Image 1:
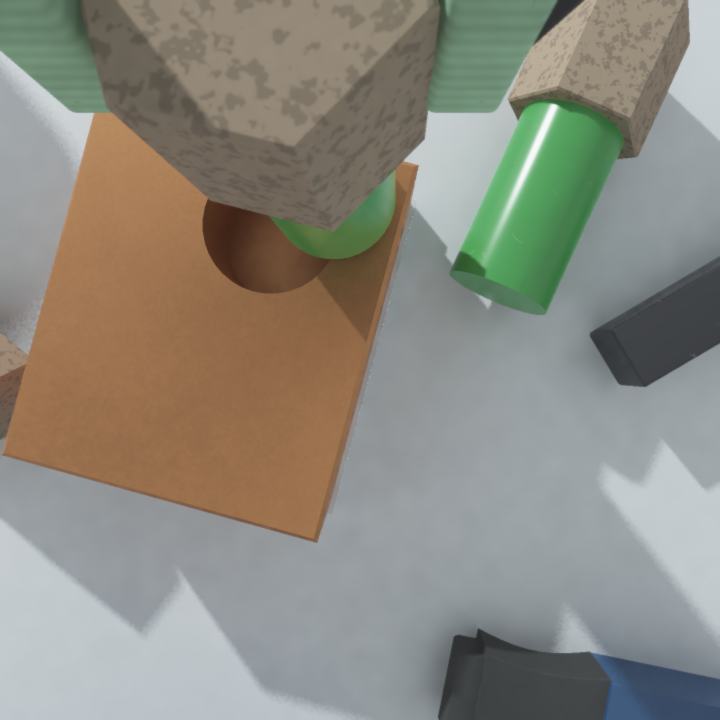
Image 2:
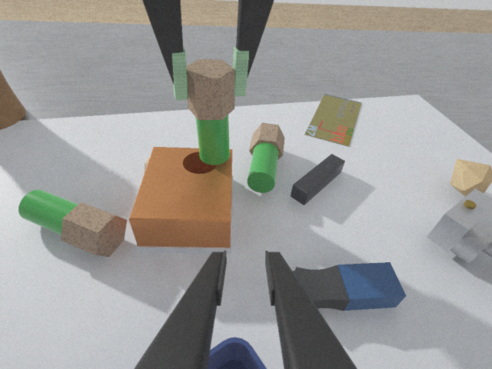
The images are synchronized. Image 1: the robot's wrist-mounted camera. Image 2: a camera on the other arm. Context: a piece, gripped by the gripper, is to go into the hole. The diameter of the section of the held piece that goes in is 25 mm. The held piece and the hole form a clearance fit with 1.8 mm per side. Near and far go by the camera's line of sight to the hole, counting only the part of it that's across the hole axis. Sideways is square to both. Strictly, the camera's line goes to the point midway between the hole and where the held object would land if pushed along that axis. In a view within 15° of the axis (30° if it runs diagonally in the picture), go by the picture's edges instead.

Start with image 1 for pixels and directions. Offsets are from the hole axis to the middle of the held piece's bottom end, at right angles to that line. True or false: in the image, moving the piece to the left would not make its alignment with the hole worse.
True

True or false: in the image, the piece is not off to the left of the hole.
True

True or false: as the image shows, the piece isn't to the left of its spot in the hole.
True

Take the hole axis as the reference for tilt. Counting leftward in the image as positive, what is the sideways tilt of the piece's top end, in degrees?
2°

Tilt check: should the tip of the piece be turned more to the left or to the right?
left

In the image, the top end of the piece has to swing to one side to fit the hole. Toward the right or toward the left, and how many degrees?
Toward the right, 2°
